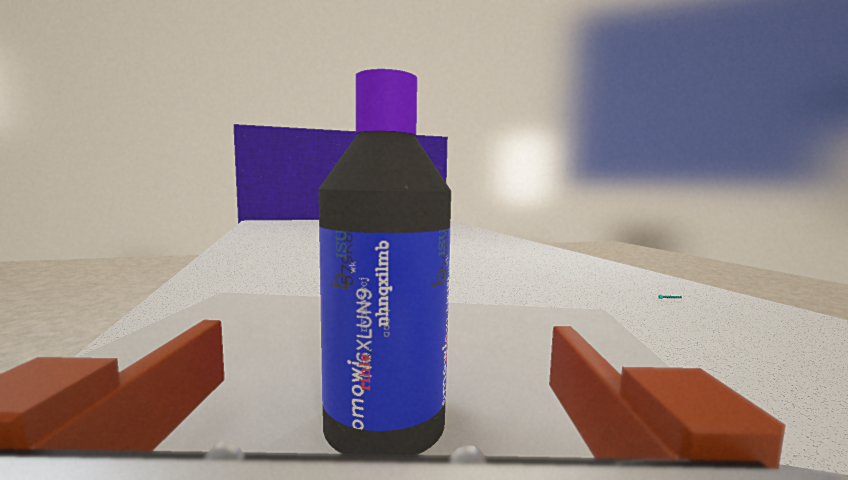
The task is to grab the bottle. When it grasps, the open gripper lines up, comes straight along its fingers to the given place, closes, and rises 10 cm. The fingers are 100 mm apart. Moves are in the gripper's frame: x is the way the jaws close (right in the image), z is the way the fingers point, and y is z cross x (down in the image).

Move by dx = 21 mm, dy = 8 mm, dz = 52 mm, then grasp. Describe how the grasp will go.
A finger hits the bottle on the way in.

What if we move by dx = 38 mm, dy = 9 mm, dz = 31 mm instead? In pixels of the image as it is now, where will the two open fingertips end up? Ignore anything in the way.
(363, 338) and (619, 342)

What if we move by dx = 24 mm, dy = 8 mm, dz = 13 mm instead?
(315, 358) and (605, 362)
